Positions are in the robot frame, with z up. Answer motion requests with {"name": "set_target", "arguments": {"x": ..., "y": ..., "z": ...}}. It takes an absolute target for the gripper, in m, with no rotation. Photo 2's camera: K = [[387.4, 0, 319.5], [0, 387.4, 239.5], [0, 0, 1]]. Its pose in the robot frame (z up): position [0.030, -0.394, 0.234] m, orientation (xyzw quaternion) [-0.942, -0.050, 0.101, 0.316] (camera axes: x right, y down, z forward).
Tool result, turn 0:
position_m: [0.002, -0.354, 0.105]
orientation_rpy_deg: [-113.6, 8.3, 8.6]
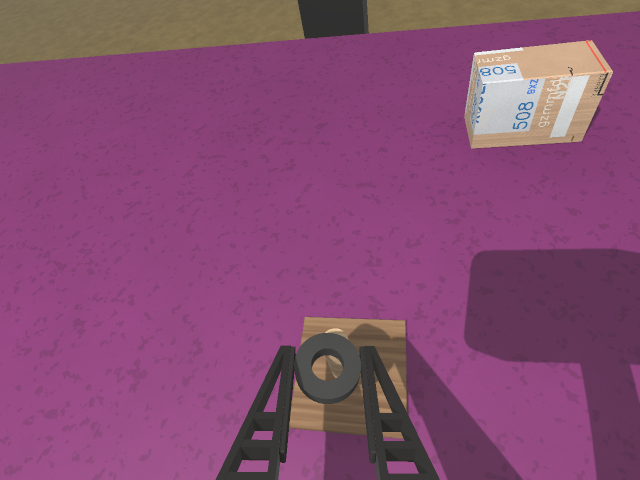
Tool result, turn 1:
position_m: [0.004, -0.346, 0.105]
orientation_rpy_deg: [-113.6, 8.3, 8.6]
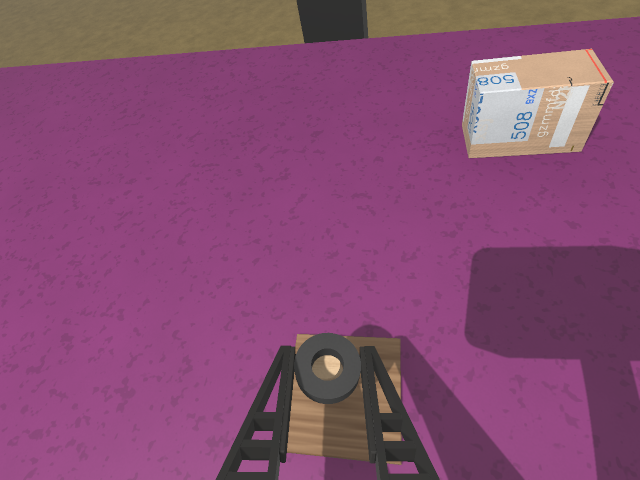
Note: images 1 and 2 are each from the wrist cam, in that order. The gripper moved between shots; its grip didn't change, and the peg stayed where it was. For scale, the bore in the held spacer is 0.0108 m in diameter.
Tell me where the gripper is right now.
[0.004, -0.346, 0.105]
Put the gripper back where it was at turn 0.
{"name": "set_target", "arguments": {"x": 0.002, "y": -0.354, "z": 0.105}}
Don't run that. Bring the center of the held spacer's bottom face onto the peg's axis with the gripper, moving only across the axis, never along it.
{"name": "set_target", "arguments": {"x": 0.003, "y": -0.343, "z": 0.105}}
